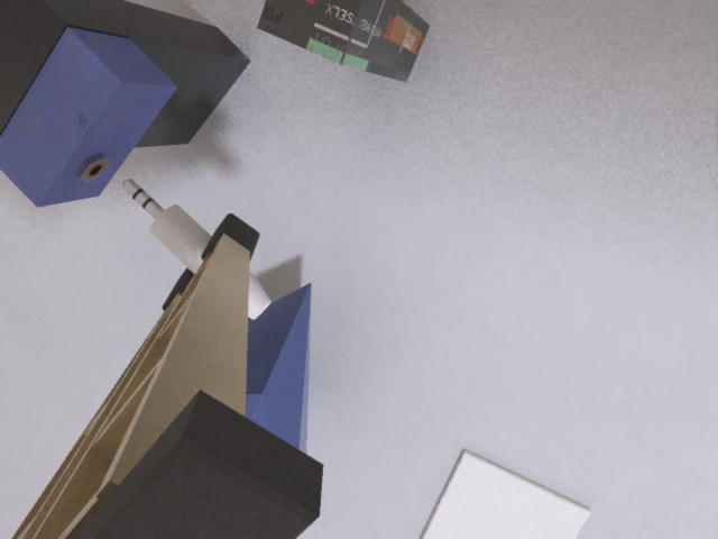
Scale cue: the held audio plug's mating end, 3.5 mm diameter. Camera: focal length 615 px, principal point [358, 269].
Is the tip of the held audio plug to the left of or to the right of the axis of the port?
Right
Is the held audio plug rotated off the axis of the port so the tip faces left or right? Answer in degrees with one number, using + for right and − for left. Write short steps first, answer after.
Tip at [125, 182]
30 mm back along its center line: [209, 261]
If it were straight, that would be at [206, 264]
The difference has a component of 4.7 px right
At about 3.93 px/mm, that's 4.7 / 3.93 = 1.2 mm
Its tail end leans asin(1.2 / 30) = 2° that way, so its tip points left
Answer: -2
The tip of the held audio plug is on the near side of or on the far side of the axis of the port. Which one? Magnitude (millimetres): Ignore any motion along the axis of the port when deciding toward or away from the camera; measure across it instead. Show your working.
Tip at [125, 182], port at [95, 170]
Gap along the axis ≈ 8.4 mm
Pushed straight in, it lands at [103, 159]
Its miss has a component of 2.9 px to the near side
Scale that way ≈ 1.67 px/mm
Offset = 2.9 / 1.67 = 1.7 mm
Answer: Near side, 1.7 mm
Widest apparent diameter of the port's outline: 15 px
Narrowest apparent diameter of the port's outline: 6 px
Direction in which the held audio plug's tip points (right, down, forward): [-0.73, -0.68, 0.04]
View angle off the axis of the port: 66°
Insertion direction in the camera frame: [-0.70, -0.71, 0.03]
